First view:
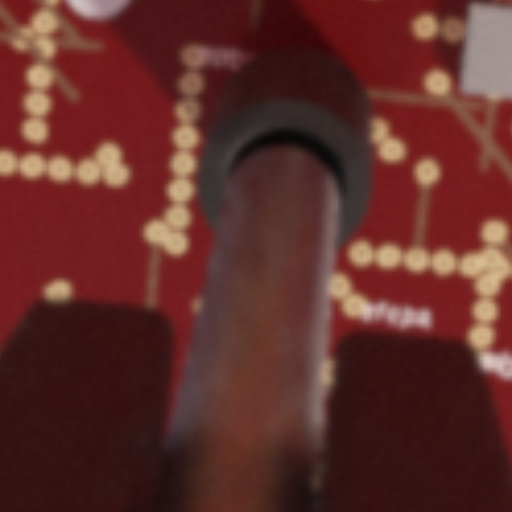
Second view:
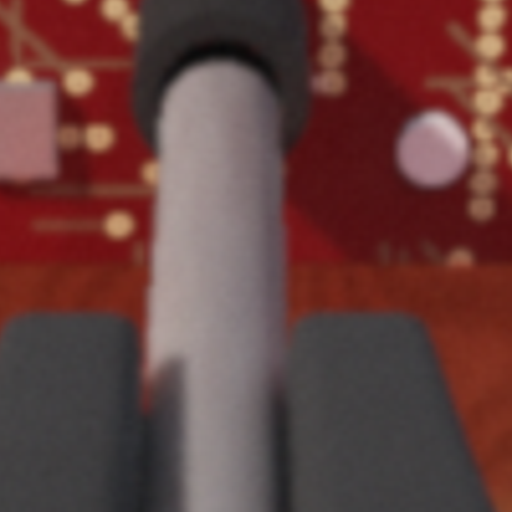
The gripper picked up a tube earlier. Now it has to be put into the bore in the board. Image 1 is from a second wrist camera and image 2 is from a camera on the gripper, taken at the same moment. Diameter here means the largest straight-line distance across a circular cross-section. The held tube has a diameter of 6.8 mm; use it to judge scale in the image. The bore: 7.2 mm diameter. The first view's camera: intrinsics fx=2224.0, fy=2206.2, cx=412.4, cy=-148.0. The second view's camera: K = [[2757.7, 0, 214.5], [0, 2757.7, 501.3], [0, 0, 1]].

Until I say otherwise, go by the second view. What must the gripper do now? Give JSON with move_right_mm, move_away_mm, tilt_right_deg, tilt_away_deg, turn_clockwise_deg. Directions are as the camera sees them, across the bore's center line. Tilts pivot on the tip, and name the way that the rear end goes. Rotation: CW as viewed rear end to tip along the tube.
{"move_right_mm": 0.0, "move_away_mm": 0.0, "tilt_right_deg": 0, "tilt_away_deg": 0, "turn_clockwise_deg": 0}
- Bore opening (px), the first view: (284, 183)
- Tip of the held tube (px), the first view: (281, 201)
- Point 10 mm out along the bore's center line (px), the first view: (274, 240)
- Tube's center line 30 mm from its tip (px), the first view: (248, 414)
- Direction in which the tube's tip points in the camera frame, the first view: [-0.01, -0.18, 0.98]
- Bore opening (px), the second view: (220, 99)
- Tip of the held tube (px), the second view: (220, 118)
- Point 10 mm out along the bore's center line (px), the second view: (220, 165)
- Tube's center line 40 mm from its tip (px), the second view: (216, 451)
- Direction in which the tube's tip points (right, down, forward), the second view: [0.01, -0.50, 0.86]
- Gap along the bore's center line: 3.1 mm
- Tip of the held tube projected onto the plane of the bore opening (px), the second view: (220, 98)
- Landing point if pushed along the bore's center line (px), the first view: (283, 184)
